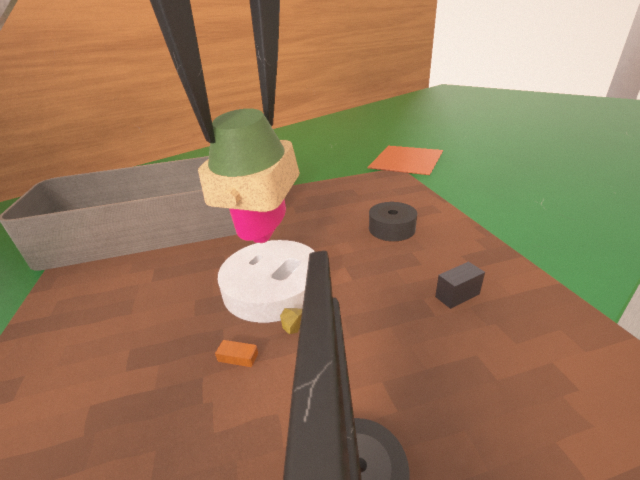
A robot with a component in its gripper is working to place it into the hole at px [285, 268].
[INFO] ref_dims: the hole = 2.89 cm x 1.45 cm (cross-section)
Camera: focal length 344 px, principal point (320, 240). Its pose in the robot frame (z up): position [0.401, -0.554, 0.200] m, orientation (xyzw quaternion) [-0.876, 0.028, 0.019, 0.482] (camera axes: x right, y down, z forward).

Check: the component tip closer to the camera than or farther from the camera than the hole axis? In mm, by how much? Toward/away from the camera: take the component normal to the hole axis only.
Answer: farther, 11 mm

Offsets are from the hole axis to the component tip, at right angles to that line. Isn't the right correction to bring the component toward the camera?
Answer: Yes

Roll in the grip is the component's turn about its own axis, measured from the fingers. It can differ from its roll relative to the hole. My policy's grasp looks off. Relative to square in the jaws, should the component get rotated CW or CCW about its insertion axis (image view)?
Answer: CW

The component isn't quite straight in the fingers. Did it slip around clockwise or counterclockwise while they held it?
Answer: It slipped around counterclockwise, 26 degrees.

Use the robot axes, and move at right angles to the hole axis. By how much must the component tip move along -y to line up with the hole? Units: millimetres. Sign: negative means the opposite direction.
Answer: 9

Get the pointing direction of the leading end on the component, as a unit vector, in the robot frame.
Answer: [0.03, 0.13, -0.99]

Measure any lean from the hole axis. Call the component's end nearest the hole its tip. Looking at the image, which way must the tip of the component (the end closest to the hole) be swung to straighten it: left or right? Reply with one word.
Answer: left

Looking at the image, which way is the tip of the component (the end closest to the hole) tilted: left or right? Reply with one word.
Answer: right

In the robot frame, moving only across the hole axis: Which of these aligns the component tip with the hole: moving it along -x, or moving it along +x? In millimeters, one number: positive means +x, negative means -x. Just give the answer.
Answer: 13

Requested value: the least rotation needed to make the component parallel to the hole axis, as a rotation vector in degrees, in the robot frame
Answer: [-8, 2, 0]

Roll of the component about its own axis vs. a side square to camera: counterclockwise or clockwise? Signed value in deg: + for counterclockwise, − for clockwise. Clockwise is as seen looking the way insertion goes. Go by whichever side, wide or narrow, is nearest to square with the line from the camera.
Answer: -31

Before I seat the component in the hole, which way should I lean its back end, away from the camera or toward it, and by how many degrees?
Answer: Away from the camera, by 7 degrees.

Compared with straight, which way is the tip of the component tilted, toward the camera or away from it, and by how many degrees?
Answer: Away from the camera, 7°

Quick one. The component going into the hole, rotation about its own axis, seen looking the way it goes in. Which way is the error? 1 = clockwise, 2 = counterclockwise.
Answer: 2
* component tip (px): (265, 232)
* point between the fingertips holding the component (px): (242, 134)
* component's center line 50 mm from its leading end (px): (252, 177)
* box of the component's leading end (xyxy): [253, 222, 276, 243]
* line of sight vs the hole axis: 54 degrees
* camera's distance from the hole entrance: 28.8 cm
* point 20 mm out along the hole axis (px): (282, 248)
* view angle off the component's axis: 53 degrees
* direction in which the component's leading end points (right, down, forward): [0.08, 0.76, 0.64]
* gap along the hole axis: 31 mm
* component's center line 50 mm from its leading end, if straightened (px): (255, 173)
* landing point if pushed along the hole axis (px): (270, 263)
